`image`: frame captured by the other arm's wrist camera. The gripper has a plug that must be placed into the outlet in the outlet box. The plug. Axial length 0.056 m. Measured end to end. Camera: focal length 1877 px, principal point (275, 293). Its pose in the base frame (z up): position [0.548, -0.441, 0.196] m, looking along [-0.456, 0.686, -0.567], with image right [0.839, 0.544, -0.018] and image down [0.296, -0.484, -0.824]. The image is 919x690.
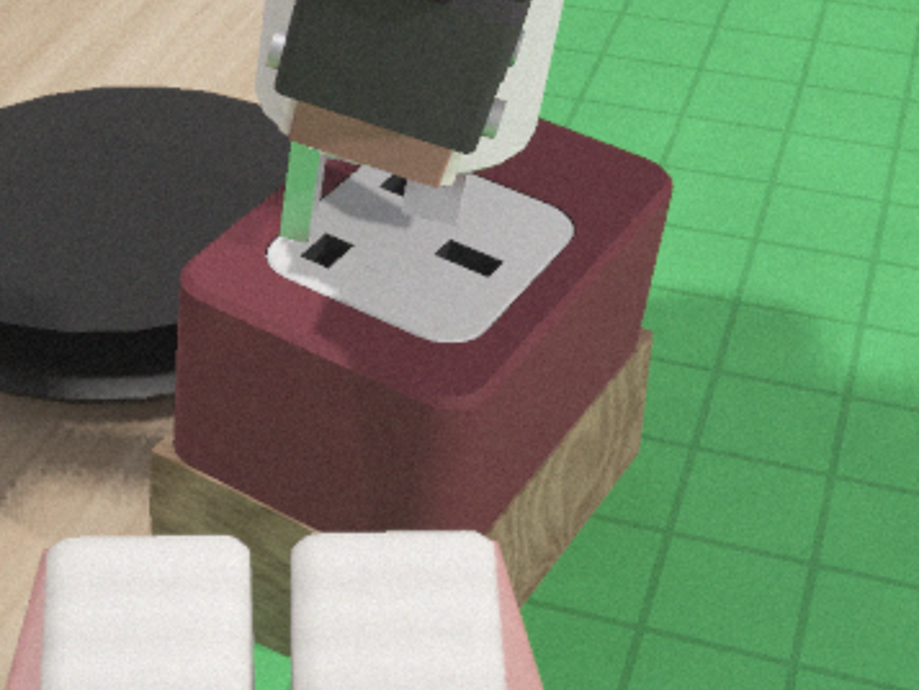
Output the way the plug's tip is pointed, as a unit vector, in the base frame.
[-0.13, -0.03, -0.99]
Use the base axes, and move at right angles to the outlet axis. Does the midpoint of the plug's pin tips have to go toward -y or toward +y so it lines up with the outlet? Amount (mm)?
3 mm +y
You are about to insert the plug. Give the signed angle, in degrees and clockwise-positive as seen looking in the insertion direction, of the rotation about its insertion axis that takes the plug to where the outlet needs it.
+20°
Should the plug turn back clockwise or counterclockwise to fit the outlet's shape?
clockwise
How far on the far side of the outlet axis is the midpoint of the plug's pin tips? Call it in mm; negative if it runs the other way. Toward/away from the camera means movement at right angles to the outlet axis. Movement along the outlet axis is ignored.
0
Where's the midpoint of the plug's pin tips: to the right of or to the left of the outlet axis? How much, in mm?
7 mm left
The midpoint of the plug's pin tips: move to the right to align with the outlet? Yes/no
Yes
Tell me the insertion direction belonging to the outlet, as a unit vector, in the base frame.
[-0.10, 0.00, -1.00]
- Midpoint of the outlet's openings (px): (423, 238)
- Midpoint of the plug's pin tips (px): (379, 202)
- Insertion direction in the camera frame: [-0.06, 0.79, 0.61]
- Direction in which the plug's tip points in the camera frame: [-0.10, 0.79, 0.60]
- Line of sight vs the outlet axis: 55 degrees
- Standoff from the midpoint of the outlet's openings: 5 mm
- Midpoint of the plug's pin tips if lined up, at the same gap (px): (427, 209)
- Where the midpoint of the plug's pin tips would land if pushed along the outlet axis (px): (375, 232)
